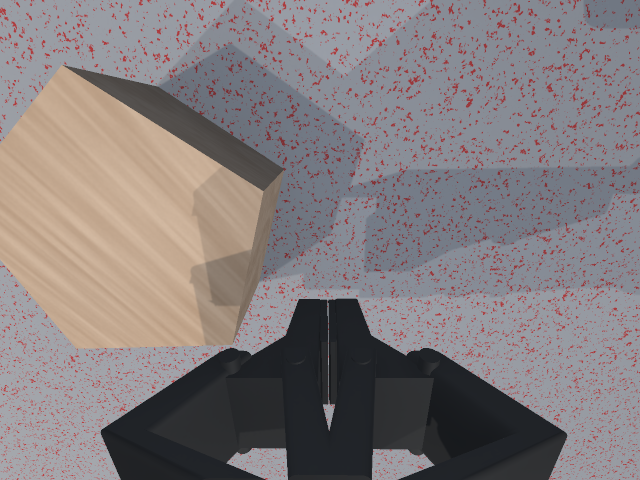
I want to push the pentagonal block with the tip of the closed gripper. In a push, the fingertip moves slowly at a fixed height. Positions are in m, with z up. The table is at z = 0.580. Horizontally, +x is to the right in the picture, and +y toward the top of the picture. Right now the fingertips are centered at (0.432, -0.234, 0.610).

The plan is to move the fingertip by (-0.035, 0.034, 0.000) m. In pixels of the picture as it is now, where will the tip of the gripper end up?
(209, 229)

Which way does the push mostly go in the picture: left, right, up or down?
left

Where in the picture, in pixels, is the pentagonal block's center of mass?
(159, 223)

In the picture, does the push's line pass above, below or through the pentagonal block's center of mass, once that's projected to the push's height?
Above it

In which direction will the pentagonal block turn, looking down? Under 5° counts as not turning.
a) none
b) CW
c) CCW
c
